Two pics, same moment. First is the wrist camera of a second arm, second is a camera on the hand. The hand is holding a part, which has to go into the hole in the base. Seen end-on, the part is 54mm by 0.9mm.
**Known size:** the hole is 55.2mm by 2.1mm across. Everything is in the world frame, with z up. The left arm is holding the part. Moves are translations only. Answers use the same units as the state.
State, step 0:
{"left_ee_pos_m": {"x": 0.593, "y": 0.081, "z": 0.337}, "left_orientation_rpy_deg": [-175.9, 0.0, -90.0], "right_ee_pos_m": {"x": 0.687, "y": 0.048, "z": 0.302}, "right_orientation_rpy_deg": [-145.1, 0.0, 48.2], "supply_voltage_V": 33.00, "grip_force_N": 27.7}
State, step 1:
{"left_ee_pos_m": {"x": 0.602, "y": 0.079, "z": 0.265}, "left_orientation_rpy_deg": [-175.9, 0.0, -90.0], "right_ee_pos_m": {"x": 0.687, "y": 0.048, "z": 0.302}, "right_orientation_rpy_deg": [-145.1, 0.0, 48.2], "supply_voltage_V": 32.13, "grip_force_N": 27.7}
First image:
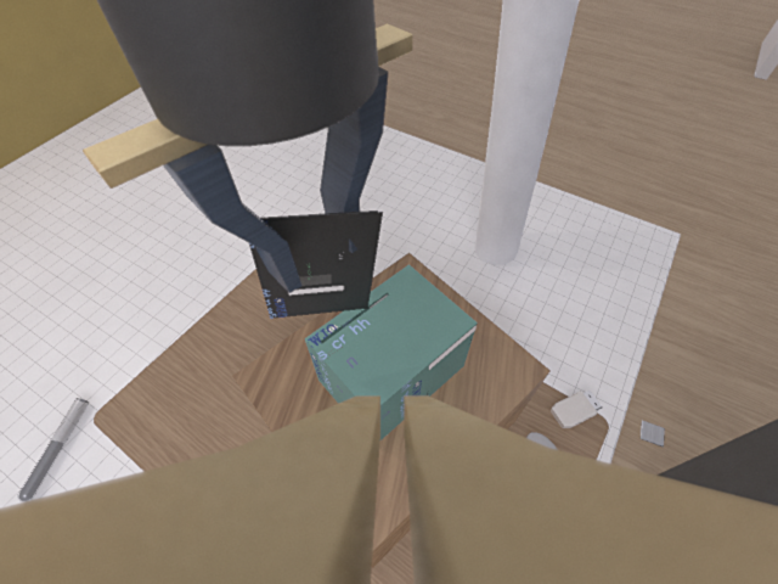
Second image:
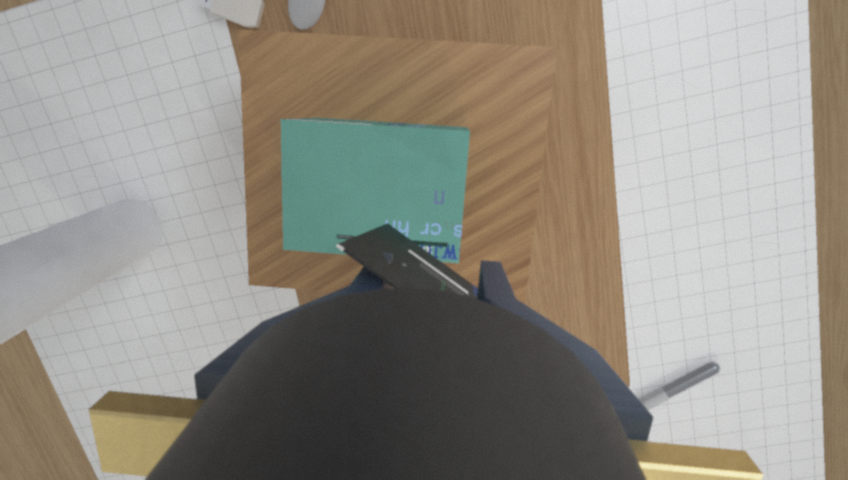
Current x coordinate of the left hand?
0.602
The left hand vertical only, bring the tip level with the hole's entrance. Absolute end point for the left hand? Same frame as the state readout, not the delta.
{"x": 0.602, "y": 0.079, "z": 0.233}
